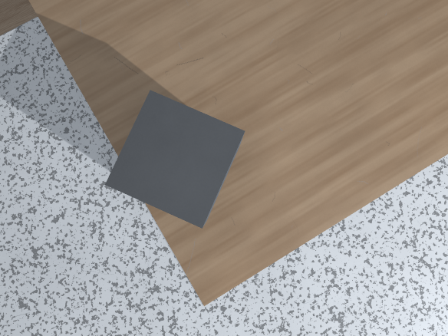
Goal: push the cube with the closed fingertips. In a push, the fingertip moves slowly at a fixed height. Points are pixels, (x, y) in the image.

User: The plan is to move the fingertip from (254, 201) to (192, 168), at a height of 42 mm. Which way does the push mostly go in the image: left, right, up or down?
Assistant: left

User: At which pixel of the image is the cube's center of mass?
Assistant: (181, 162)

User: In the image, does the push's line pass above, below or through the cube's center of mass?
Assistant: Through it

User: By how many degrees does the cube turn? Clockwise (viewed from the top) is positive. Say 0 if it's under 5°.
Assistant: 0
